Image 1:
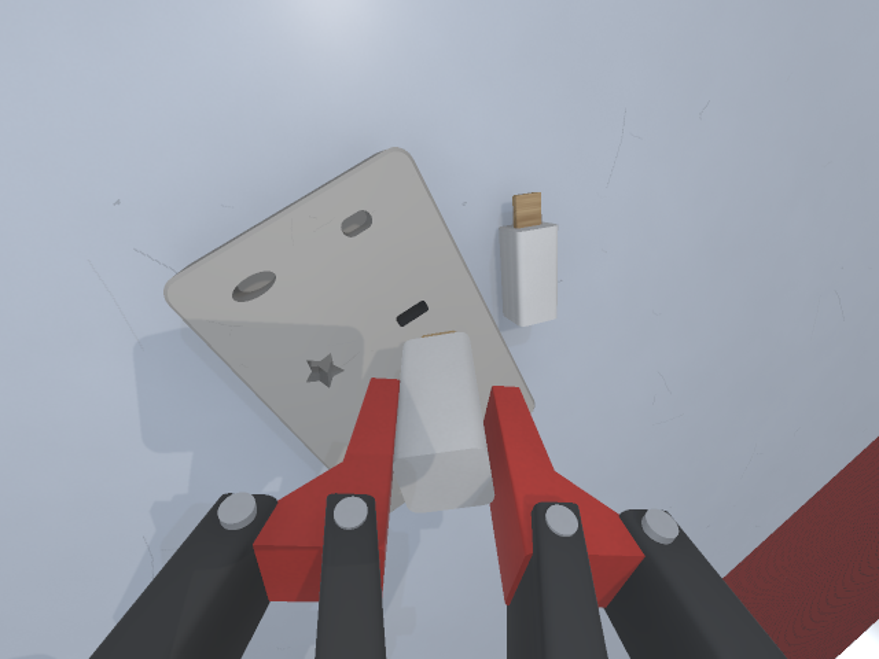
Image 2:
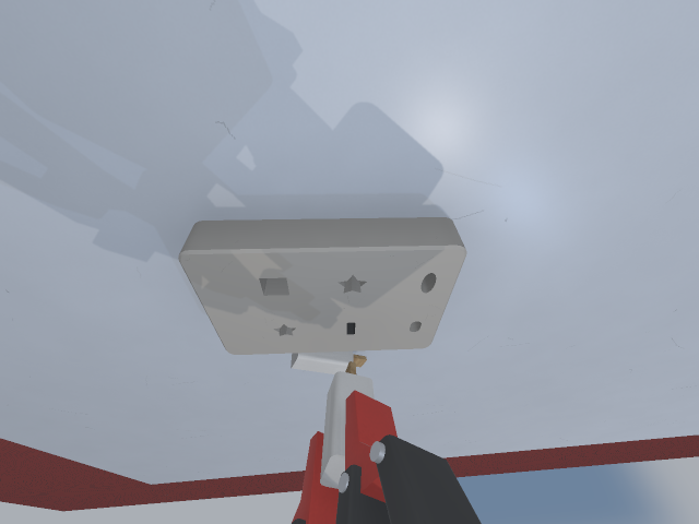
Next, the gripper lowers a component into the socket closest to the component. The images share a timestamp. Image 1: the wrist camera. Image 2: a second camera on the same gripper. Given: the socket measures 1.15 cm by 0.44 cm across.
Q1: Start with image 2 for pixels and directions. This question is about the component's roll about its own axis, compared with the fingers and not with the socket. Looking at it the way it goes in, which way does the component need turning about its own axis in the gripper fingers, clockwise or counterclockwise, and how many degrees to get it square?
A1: 16° clockwise
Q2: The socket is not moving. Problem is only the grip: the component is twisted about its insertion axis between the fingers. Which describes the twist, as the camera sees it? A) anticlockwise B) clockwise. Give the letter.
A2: A
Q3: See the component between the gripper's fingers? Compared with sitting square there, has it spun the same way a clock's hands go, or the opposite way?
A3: It has spun the opposite way to a clock's hands, by 16°.
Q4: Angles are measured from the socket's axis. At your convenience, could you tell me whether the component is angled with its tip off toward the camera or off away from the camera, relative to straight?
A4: Away
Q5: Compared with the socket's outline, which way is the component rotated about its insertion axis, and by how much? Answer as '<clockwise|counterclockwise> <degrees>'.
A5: clockwise 16
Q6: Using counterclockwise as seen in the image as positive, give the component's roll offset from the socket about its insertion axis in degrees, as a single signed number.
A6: -16
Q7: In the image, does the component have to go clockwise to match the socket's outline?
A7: No.
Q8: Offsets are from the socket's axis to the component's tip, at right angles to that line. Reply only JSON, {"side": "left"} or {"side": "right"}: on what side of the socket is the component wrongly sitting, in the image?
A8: {"side": "left"}
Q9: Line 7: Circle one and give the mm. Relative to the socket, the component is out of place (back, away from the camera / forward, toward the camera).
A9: Back, away from the camera, 1.7 mm
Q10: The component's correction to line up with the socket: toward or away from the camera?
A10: Toward
